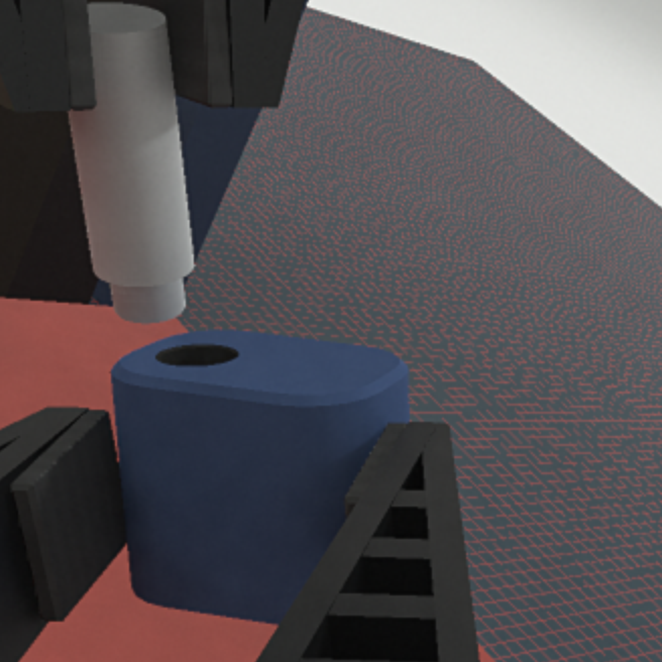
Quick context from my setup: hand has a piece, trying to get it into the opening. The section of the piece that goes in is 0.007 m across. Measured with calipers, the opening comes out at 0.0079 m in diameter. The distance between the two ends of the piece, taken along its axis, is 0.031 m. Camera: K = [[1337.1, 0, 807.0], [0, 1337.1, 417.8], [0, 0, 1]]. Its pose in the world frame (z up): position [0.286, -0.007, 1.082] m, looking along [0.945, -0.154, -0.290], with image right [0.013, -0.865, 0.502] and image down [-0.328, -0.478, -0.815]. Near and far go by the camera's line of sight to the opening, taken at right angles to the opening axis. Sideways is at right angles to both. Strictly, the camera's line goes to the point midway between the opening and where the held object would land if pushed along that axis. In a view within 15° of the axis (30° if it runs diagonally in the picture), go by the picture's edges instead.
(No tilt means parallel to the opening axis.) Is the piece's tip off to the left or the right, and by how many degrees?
The right, 2°
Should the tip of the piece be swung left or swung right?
It should be swung left.
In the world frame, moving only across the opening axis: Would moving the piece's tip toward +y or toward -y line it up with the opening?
-y
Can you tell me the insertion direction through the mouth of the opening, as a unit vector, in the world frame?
[0.00, -0.43, -0.90]
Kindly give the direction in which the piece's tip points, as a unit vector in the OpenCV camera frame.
[-0.13, 0.84, 0.52]
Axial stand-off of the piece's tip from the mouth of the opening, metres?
0.006 m
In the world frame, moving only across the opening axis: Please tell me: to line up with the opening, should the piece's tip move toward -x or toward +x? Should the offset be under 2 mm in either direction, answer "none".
+x
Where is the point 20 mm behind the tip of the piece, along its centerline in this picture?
(125, 130)
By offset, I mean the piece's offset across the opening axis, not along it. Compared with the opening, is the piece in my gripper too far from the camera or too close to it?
It's too close to the camera.
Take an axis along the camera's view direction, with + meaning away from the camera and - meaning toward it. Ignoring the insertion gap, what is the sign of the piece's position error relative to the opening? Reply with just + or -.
-
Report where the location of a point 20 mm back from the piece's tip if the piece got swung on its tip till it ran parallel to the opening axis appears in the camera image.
(134, 119)
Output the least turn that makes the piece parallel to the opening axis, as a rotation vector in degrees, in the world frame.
[-3, 11, -5]
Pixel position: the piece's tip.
(150, 308)
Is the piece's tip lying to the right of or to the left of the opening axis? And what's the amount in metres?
0.004 m left
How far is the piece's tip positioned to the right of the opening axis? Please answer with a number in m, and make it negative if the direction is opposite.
-0.004
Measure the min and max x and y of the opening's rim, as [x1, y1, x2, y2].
[158, 344, 236, 365]
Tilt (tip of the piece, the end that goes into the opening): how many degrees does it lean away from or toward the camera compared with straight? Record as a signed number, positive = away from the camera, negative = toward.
13°
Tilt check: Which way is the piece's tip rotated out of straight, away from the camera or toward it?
The tip is rotated 13° away from the camera.
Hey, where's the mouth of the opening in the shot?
(197, 355)
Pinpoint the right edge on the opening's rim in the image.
(236, 353)
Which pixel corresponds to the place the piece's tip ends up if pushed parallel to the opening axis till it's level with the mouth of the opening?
(154, 361)
